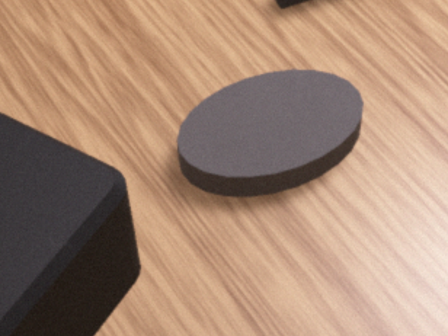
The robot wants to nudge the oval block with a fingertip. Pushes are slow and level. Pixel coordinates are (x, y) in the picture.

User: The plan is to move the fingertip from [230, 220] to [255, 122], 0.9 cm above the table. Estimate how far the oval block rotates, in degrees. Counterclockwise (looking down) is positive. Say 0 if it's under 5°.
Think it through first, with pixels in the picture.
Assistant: In the picture, it goes mostly up.
The center of mass is at [271, 131].
The push's line passes left of the center of mass.
Pushing up, left of the center of mass, turns it clockwise.
Answer: -37
